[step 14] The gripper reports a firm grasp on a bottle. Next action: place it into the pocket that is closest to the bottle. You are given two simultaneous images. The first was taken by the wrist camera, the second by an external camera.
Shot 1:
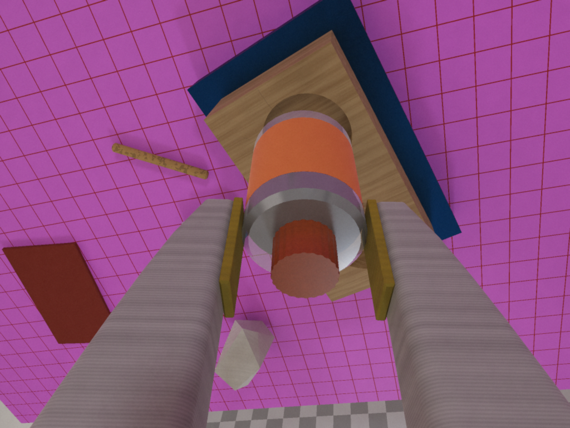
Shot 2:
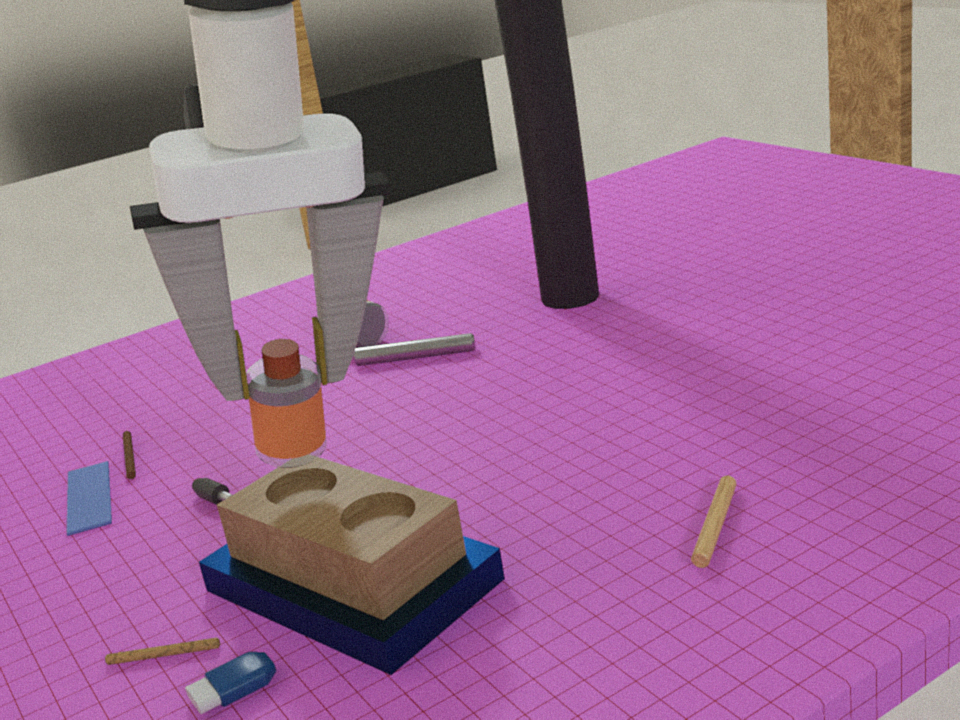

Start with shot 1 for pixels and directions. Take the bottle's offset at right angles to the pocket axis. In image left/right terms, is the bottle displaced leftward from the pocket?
Yes

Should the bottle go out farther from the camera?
Yes

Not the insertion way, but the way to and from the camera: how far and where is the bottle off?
2 mm too close to the camera

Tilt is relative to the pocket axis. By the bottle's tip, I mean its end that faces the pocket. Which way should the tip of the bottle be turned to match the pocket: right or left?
Right

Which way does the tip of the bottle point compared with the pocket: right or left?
Left

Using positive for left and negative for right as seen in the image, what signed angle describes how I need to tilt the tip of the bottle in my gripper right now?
-6.1°

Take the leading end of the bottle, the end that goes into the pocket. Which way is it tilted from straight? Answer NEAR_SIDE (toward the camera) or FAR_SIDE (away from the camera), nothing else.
NEAR_SIDE

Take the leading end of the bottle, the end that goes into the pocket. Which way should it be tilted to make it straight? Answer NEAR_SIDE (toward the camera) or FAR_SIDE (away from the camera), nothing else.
FAR_SIDE

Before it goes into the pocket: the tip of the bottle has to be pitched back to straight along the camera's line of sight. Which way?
Away from the lens
